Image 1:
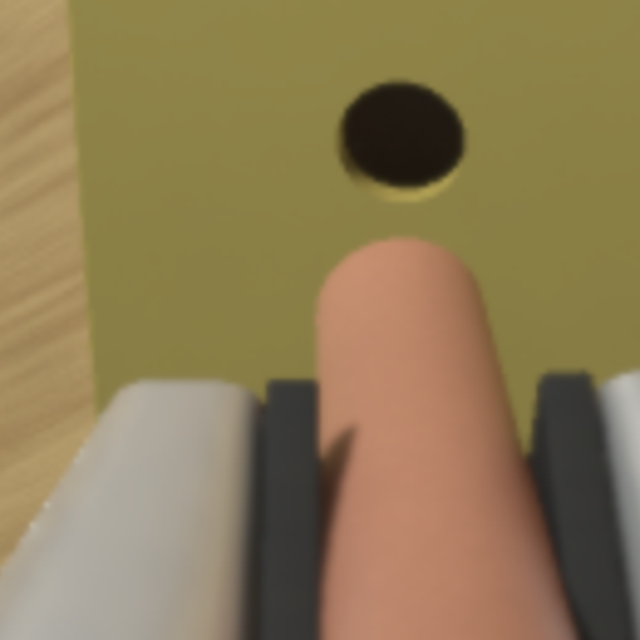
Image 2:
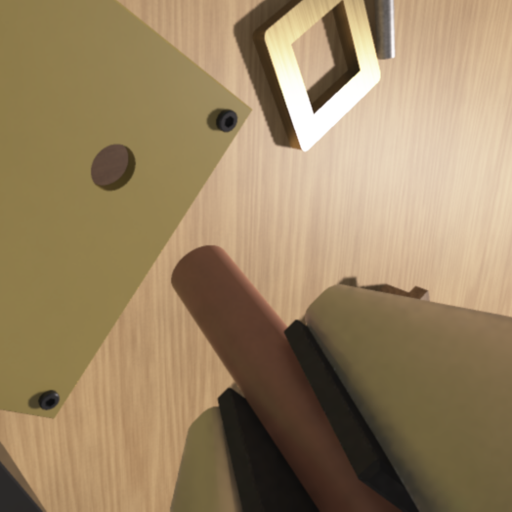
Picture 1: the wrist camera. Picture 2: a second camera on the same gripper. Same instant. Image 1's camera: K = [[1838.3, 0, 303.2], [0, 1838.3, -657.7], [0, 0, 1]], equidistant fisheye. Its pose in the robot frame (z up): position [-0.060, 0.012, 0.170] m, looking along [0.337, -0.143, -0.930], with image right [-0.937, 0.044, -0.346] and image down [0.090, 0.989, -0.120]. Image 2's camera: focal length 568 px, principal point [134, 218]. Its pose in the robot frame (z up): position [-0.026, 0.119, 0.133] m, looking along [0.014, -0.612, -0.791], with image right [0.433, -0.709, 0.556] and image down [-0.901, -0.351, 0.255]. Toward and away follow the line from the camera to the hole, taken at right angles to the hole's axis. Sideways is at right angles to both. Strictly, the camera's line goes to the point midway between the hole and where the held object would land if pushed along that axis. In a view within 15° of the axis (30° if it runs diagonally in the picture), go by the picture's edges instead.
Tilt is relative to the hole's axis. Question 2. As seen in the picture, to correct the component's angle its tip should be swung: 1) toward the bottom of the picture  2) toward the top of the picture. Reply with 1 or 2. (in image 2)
1
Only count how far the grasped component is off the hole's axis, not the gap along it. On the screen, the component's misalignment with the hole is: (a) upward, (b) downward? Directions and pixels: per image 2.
(b) downward
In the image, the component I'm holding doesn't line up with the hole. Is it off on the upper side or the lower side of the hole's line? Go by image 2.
lower
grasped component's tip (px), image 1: [400, 314]
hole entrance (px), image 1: [400, 142]
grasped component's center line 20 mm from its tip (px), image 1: [420, 459]
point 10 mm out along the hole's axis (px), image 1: [384, 181]
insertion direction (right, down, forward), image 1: [0.17, 0.13, 0.98]
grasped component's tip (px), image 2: [200, 270]
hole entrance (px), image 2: [113, 167]
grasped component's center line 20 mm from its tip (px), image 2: [271, 367]
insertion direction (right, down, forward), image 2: [-0.47, -0.42, 0.78]
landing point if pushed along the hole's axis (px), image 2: [102, 185]
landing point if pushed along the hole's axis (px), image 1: [455, 143]
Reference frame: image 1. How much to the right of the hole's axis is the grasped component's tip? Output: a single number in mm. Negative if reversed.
4.0
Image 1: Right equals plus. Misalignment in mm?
4.0 mm
